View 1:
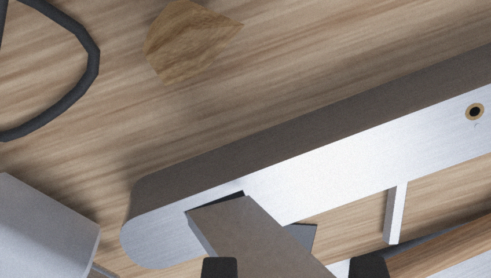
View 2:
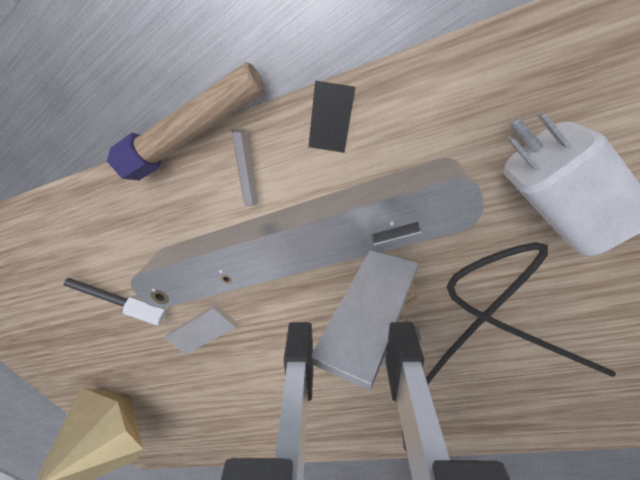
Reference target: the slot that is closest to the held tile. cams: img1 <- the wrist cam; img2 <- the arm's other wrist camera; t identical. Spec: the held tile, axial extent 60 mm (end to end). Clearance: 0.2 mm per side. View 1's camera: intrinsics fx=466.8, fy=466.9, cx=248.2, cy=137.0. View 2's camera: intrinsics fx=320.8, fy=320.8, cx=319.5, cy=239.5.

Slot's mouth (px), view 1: [216, 207]
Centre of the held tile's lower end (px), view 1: [218, 209]
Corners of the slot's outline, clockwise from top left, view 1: [184, 212], [242, 190], [247, 202], [190, 223]
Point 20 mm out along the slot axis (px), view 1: [216, 243]
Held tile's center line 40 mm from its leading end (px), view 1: [273, 272]
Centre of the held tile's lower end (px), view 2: [393, 260]
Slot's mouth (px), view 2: [395, 233]
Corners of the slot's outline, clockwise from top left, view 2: [370, 235], [418, 222], [420, 231], [373, 244]
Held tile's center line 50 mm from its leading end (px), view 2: [350, 350]
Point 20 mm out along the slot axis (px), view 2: [399, 257]
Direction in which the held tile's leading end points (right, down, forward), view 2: [0.45, -0.60, 0.66]
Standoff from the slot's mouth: 11.6 mm
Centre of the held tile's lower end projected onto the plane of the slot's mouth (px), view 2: [391, 246]
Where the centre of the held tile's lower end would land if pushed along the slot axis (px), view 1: [218, 190]
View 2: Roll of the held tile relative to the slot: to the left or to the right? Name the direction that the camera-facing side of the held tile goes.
Right
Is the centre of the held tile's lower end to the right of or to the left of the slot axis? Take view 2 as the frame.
Left
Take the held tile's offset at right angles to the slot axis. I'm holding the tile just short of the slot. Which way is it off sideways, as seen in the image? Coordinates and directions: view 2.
Left.
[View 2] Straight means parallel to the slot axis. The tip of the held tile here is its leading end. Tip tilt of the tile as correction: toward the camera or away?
As correction, the tip should be tilted 4° away from the camera.
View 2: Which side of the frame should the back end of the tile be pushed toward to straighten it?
Right
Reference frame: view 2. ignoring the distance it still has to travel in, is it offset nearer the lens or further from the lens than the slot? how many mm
further from the lens, 7.0 mm
